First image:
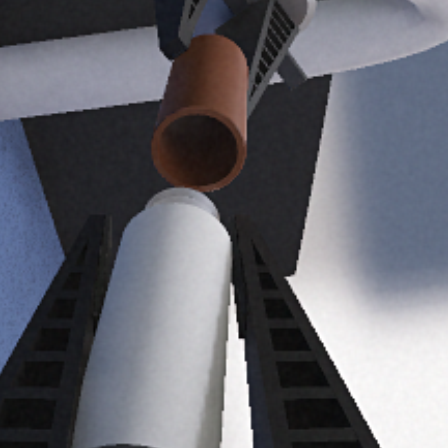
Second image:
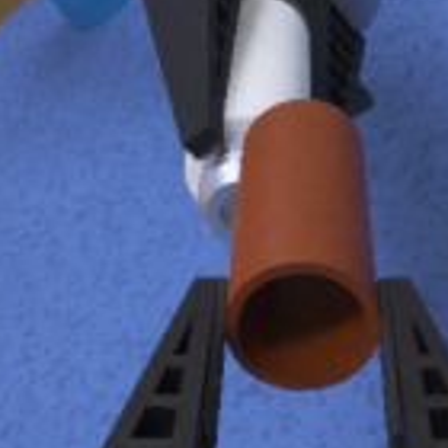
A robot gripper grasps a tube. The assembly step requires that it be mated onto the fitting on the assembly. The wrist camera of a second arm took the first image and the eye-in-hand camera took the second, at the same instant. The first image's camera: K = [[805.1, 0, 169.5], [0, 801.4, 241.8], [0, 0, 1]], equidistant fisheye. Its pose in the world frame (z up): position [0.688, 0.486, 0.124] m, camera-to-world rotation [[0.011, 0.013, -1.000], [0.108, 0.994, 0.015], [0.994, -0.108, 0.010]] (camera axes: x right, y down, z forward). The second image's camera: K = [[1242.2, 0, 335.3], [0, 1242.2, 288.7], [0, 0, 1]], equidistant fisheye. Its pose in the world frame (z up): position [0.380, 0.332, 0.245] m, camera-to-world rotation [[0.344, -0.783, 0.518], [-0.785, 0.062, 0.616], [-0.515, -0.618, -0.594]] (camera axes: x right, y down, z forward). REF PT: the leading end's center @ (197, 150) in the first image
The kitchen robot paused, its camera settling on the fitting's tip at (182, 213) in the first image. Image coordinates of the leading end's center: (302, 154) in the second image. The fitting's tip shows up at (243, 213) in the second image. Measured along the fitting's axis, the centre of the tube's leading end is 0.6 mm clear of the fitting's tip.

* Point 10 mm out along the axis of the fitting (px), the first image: (185, 192)
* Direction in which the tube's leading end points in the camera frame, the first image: [-0.09, 0.53, -0.84]
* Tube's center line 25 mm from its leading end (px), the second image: (302, 223)
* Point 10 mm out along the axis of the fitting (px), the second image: (241, 241)
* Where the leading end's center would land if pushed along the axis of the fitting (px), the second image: (302, 152)
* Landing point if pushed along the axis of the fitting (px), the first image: (197, 152)
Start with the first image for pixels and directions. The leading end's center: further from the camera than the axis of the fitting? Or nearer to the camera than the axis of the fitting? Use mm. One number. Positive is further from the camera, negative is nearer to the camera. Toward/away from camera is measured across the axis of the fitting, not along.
-16.2
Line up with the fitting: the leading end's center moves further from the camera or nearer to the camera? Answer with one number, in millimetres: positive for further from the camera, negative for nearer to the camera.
16.2
